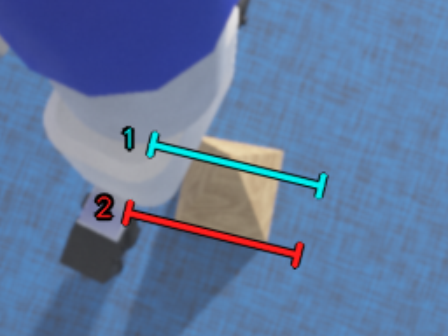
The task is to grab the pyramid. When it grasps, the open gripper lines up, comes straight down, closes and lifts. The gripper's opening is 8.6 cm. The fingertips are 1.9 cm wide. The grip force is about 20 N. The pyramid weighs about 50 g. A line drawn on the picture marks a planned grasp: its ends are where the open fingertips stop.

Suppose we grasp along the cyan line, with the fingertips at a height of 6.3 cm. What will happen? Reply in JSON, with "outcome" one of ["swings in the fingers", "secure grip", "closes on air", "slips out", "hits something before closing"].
{"outcome": "secure grip"}
